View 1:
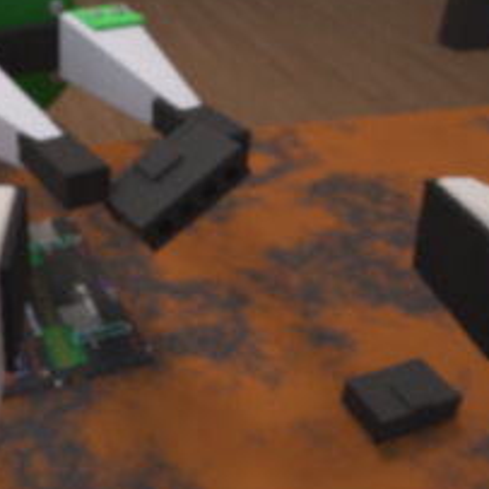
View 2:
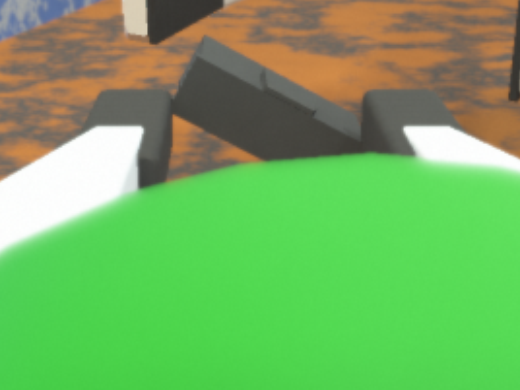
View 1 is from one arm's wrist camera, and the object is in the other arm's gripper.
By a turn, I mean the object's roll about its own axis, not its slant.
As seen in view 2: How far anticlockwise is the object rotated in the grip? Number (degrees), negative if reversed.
-29

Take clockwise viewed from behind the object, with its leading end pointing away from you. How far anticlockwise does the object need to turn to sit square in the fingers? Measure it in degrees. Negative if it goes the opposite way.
29

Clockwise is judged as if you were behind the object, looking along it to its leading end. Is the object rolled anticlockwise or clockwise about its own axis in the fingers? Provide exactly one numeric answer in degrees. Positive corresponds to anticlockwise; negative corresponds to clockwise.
-29

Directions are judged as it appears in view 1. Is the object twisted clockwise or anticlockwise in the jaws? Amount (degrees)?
Anticlockwise, 29 degrees
